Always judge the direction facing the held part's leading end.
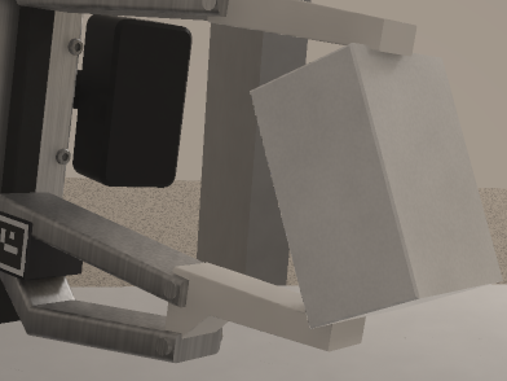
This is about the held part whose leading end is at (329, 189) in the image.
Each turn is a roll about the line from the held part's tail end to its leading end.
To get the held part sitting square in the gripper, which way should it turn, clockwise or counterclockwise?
clockwise
